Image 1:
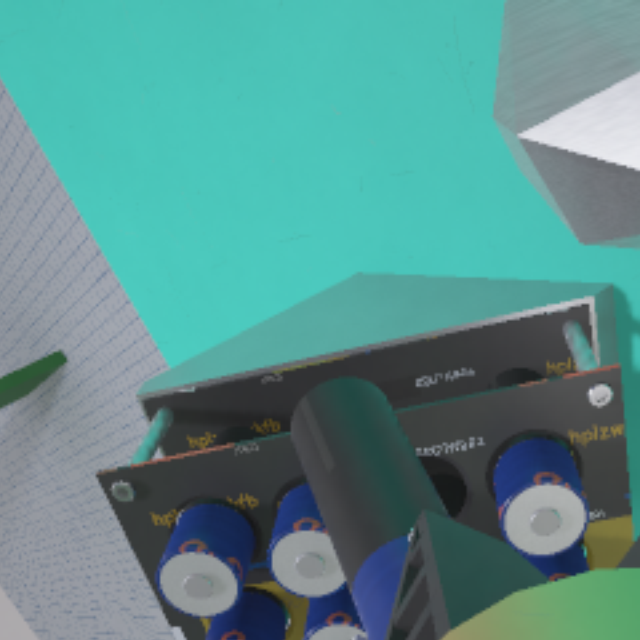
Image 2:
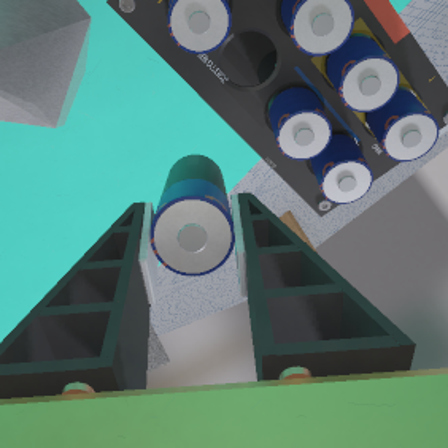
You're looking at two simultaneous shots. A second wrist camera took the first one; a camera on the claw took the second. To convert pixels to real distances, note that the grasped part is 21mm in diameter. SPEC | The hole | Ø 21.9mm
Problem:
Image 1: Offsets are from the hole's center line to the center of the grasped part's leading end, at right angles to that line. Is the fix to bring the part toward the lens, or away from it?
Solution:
Away from the lens, 34.3 mm.

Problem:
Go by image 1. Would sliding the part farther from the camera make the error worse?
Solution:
No

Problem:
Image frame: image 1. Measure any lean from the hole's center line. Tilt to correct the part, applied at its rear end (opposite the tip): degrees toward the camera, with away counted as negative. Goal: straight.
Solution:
8.8°

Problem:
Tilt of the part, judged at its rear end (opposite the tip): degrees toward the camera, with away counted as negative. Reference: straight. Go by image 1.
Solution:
-8.8°

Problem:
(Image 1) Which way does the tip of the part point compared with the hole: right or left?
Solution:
Left

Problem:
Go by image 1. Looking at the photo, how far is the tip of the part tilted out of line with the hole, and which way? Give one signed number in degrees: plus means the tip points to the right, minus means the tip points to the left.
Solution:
-18.4°
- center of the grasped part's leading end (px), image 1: (341, 422)
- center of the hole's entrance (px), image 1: (424, 495)
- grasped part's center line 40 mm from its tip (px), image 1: (398, 549)
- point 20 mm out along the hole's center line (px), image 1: (425, 535)
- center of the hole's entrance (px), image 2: (249, 60)
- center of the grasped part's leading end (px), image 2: (195, 182)
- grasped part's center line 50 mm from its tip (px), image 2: (193, 216)
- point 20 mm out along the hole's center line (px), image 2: (254, 79)
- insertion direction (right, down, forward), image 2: [-0.01, -0.61, 0.79]
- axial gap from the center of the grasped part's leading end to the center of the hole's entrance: 34.9 mm
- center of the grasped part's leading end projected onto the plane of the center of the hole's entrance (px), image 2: (194, 139)
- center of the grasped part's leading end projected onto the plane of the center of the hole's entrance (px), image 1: (351, 360)
